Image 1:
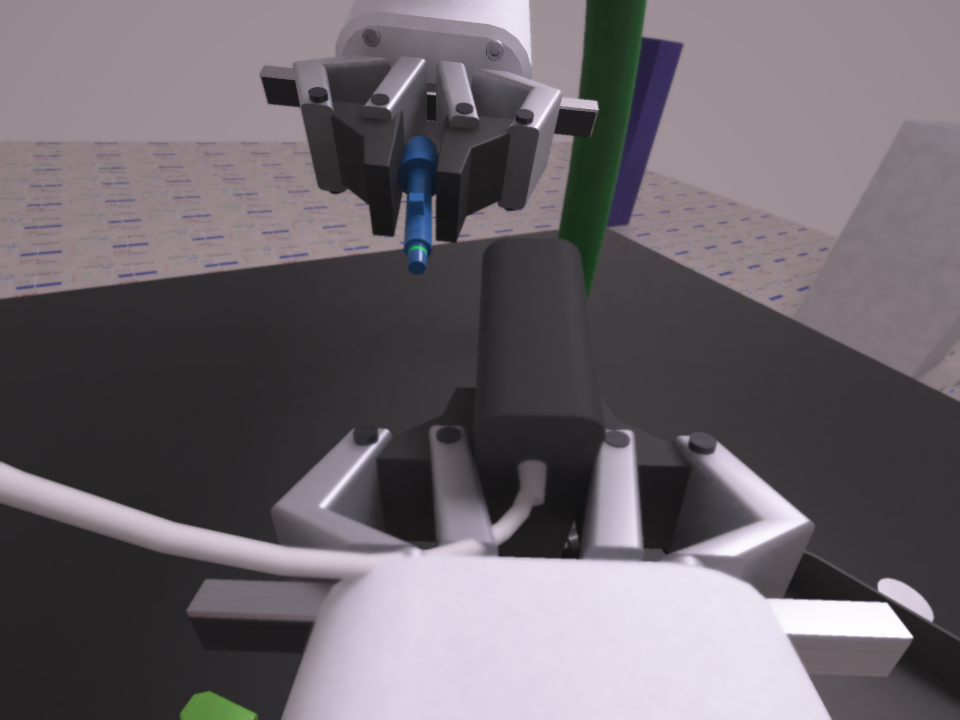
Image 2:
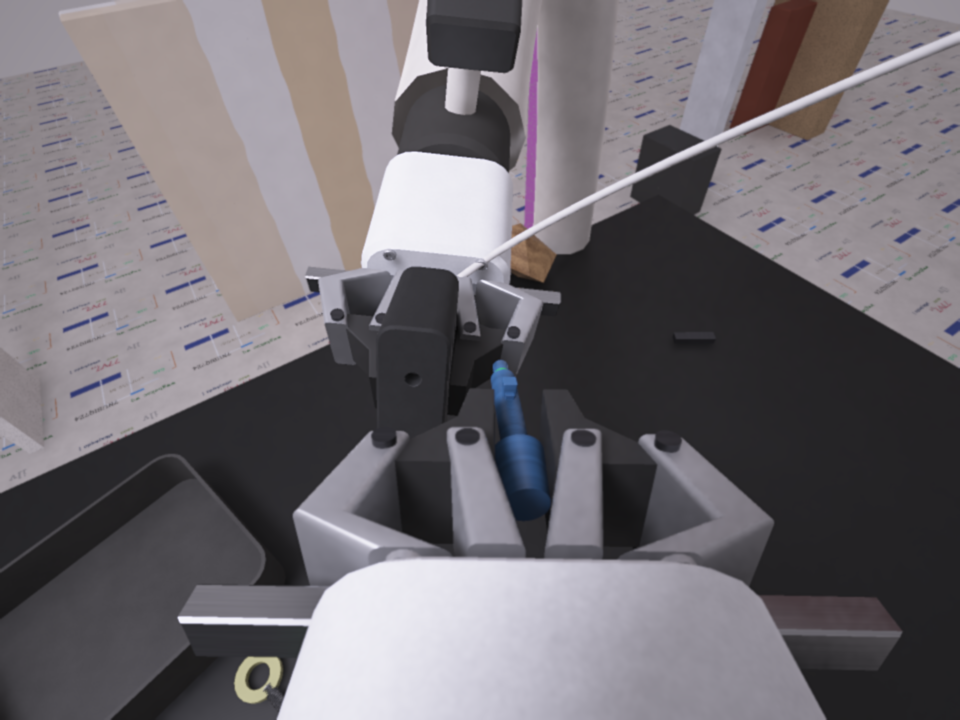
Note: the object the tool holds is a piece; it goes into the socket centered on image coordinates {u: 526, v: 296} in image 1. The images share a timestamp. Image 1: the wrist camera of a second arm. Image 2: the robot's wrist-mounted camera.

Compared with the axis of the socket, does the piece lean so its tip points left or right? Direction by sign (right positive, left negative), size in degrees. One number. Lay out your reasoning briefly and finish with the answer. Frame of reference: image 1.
Tip at (417, 267)
30 mm back along its center line: (419, 188)
If it were straight, that would be at (431, 188)
The difference has a component of 11.2 px left
At about 4.02 px/mm, that's 11.2 / 4.02 = 2.8 mm
Its back end leans asin(2.8 / 30) = 5° that way, so its tip points right
So: 5

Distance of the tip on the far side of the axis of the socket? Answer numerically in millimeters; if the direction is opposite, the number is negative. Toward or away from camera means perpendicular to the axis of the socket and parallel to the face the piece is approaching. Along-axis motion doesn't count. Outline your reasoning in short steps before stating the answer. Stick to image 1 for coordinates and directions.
Image 1: tip at (417, 267), socket at (526, 296)
Image 2: tip at (500, 366), socket at (412, 379)
Let g be the gap along the axis, d the offset away from image 1's camera, and s the offset to the right in image 1
s ≈ -23.9 mm
In image 1 it looks 7.0 mm out along the axis: 0.69 g - 0.71 d - 0.11 s = 7.0
In image 2 it looks -8.8 mm out along the axis: 0.59 g + 0.78 d + 0.19 s = -8.8
Solving: g = 0.4 mm, d = -5.8 mm
So: -5.8
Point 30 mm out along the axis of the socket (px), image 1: (523, 215)
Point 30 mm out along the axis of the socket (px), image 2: (394, 456)
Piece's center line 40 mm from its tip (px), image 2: (521, 476)
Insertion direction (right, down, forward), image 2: [0.02, -0.54, 0.84]
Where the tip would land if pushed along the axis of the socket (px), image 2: (500, 365)
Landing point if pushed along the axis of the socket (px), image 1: (416, 269)
